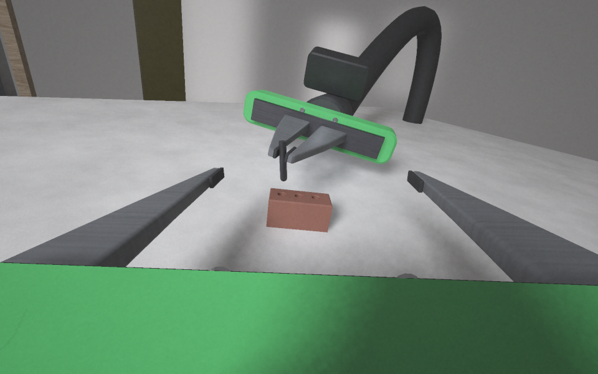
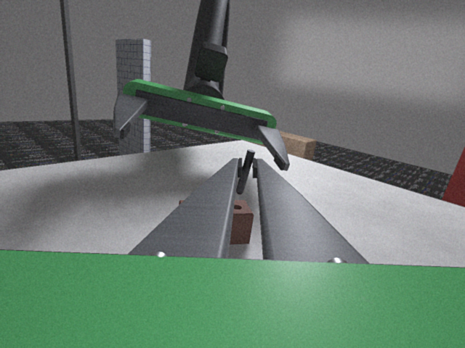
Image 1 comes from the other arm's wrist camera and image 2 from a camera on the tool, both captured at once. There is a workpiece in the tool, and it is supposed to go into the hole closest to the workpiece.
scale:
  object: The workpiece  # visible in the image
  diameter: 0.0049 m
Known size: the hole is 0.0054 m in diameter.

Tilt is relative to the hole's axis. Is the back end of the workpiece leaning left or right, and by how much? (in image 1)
Left, 8°
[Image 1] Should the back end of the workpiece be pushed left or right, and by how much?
Right, 8°
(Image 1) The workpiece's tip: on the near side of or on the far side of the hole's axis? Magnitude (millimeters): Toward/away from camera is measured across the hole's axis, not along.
Far side, 1 mm
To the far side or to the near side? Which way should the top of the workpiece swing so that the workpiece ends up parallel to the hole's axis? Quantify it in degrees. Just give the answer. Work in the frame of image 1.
Near side, 2°
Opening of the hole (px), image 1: (281, 193)
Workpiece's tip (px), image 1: (283, 181)
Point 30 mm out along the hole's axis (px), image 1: (286, 152)
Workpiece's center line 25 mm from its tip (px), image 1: (282, 145)
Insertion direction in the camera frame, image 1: [-0.13, 0.90, 0.42]
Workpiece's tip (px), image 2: (238, 194)
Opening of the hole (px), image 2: (237, 207)
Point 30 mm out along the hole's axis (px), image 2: (243, 161)
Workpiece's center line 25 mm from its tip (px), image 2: (250, 155)
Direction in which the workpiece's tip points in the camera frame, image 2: [-0.25, 0.91, 0.33]
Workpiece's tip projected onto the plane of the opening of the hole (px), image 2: (236, 208)
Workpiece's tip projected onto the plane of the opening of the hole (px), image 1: (282, 193)
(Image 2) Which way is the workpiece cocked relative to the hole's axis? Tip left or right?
Left
